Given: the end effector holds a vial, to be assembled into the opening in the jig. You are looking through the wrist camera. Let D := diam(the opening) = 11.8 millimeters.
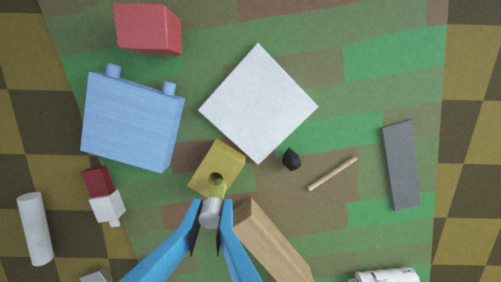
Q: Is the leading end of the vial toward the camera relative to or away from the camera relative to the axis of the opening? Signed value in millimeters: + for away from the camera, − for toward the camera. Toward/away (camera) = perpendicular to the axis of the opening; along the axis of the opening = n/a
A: 0.2

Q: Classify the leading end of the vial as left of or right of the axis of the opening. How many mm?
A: right, 3.8 mm

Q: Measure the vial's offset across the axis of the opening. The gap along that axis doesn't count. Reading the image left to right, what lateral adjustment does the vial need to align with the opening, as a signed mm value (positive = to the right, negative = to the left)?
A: -3.8 mm

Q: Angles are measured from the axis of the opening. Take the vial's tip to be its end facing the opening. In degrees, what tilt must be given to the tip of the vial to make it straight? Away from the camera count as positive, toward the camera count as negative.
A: +7°

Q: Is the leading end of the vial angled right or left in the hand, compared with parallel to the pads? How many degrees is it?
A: 0 degrees
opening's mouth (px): [215, 179]
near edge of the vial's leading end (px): [220, 179]
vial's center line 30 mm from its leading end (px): [212, 211]
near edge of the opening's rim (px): [217, 172]
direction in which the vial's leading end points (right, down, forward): [0.00, -0.38, 0.93]
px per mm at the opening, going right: 1.3
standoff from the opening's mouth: 5.7 mm
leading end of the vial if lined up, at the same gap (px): [214, 182]
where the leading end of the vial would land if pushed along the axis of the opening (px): [220, 180]
